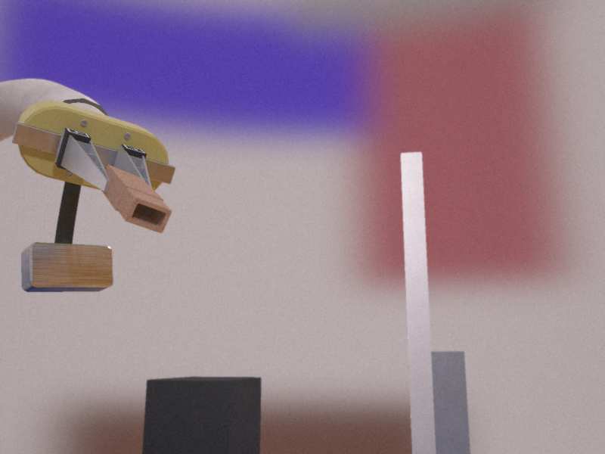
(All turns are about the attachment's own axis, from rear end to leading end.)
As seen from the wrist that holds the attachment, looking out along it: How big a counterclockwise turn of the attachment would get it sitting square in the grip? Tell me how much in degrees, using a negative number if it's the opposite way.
-7
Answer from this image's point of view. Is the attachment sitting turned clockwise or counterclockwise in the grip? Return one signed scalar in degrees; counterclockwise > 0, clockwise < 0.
-7
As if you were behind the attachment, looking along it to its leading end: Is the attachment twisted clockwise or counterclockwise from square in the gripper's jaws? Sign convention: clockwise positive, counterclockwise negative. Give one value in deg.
-7
